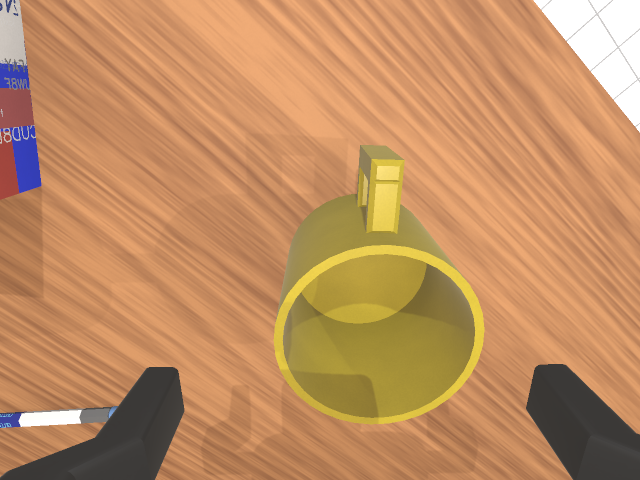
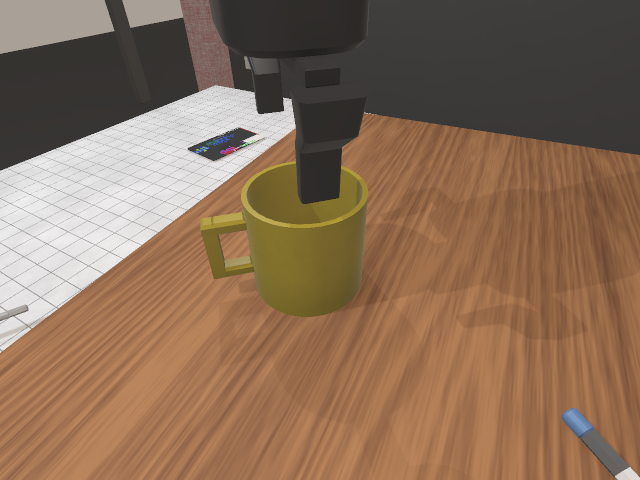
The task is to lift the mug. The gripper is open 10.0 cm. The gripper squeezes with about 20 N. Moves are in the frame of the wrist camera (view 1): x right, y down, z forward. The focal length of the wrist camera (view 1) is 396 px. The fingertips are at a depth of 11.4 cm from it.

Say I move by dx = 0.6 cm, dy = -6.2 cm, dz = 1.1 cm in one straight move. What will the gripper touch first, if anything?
Nothing

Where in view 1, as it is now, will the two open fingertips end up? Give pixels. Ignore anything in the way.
(212, 181) and (528, 179)

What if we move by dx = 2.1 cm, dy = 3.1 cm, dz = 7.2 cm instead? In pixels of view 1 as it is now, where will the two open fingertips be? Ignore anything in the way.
(279, 398) and (492, 397)

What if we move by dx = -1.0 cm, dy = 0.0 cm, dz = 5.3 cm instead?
(201, 343) and (439, 341)

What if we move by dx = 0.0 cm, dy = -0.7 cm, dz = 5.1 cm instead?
(224, 328) and (464, 326)
